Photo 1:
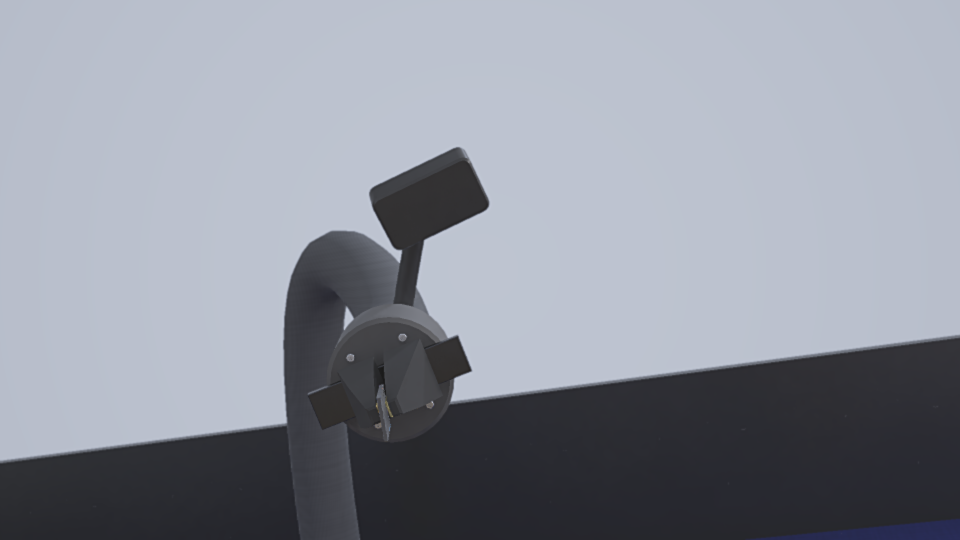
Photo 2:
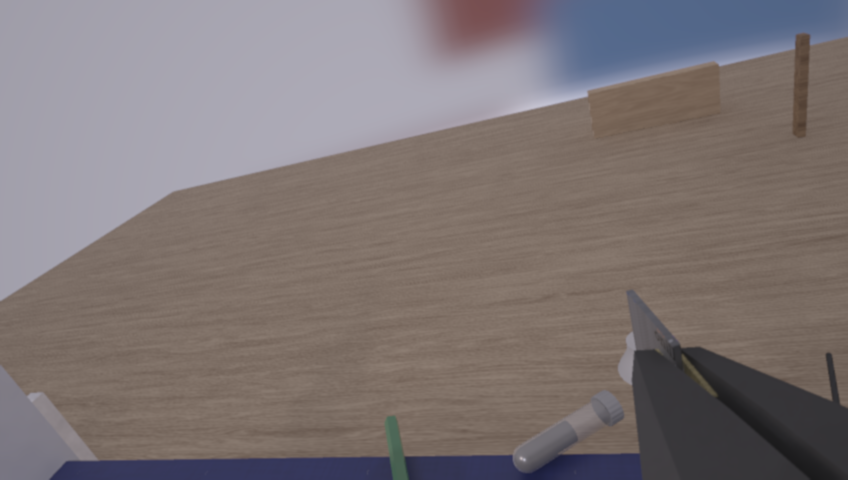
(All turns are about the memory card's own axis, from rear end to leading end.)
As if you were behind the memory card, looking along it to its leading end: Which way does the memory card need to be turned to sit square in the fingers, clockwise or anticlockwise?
clockwise
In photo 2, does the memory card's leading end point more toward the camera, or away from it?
away
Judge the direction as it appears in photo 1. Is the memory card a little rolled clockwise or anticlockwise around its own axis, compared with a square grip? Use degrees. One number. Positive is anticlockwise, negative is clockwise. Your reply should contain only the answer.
-12.2
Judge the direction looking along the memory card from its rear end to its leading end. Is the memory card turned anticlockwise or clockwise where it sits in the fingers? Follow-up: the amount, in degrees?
anticlockwise, 12.2°
